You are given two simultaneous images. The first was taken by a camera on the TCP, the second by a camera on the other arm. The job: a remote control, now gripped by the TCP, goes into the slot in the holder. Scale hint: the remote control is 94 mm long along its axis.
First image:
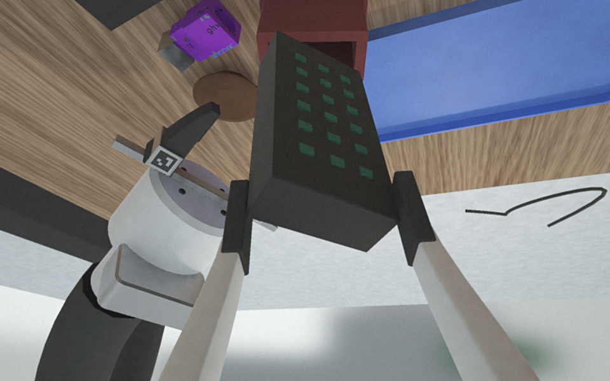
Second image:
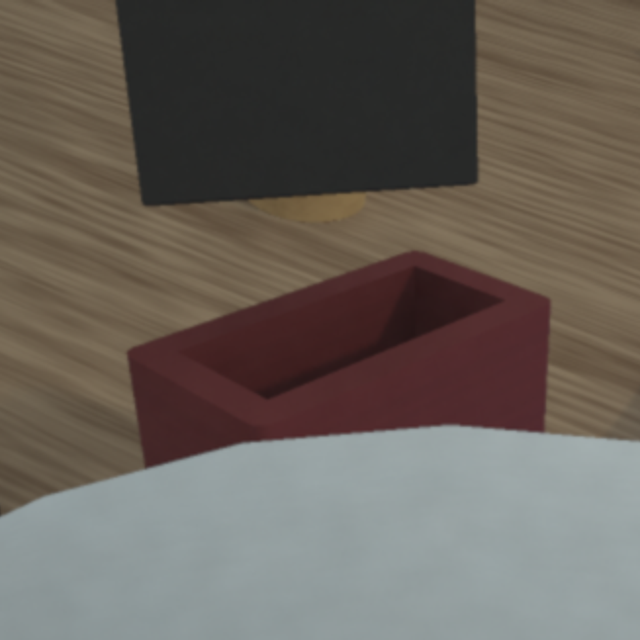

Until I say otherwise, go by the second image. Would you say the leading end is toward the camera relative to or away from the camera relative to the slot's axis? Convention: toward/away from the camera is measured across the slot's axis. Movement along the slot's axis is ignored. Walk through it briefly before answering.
The second image: leading end at [305, 184], slot at [350, 324]
The first image: leading end at [310, 68], slot at [312, 59]
Let g be the gap along the axis, d the offset away from the second image's camera, and s the offset to the right in the second image
s ≈ -5.1 mm
In the second image it looks 19.5 mm out along the axis: 0.91 g + 0.41 d + 0.01 s = 19.5
In the first image it looks 4.1 mm out along the axis: 0.55 g - 0.68 d + 0.49 s = 4.1
Solving: g = 19.0 mm, d = 5.6 mm
Final answer: Away
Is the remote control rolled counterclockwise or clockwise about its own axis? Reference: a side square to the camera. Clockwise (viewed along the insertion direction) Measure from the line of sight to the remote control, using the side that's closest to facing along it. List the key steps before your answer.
Across its leading end, its midline runs from [144, 194] to [456, 174]
Square to the camera, that would run from [145, 191] to [460, 178]
So it's rolled about 8° counterclockwise
Final answer: Counterclockwise
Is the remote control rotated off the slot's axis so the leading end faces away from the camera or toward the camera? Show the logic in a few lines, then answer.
If it were straight, the remote control would be seen about 73° from end-on
It's seen about 81° from end-on
Its tail end leans 81 - 73 = 8° away from the camera, so its leading end points toward the camera
Final answer: Toward
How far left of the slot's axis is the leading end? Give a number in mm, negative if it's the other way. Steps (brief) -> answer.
Leading end at [305, 184], slot at [350, 324]
Gap along the axis ≈ 18.9 mm
Pushed straight in, it lands at [313, 310]
Its miss has a component of 35.2 px left
Scale that way ≈ 6.95 px/mm
Offset = 35.2 / 6.95 = 5.1 mm
Final answer: 5.1
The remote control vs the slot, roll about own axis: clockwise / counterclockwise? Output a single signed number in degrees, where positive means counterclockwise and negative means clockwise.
-30
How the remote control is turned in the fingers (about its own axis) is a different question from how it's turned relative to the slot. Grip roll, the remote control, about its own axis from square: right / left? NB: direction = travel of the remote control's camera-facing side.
Left
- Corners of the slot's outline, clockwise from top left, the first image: [267, 42], [356, 41], [354, 75], [271, 75]
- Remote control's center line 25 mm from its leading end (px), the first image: [312, 96]
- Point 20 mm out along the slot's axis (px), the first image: [311, 83]
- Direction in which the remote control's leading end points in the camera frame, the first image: [-0.04, -0.72, 0.70]
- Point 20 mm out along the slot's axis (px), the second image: [343, 187]
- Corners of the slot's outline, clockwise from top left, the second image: [176, 351], [414, 265], [506, 300], [267, 399]
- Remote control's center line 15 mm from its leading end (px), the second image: [297, 70]
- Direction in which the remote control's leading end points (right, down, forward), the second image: [0.02, 0.92, 0.39]
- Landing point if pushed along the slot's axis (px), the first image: [311, 46]
